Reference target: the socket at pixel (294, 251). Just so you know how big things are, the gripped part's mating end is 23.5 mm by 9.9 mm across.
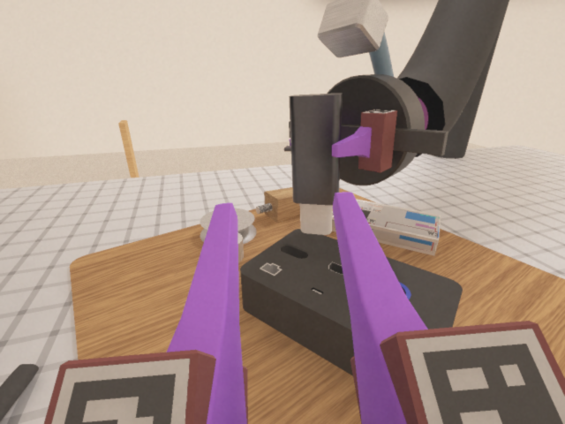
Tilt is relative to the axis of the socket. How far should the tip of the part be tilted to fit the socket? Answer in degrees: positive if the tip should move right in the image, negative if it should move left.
-4°
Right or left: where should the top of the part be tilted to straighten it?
right
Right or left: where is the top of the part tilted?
left
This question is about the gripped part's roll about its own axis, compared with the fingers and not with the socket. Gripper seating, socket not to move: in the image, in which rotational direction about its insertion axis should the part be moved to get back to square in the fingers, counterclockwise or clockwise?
Clockwise
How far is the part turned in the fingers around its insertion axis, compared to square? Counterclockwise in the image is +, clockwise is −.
29°
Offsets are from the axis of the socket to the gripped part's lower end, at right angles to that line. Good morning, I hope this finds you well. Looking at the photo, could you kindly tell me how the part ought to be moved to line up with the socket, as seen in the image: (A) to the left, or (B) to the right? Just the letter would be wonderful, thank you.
A
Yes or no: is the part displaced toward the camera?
Yes
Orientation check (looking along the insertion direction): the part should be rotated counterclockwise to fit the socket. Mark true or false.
False
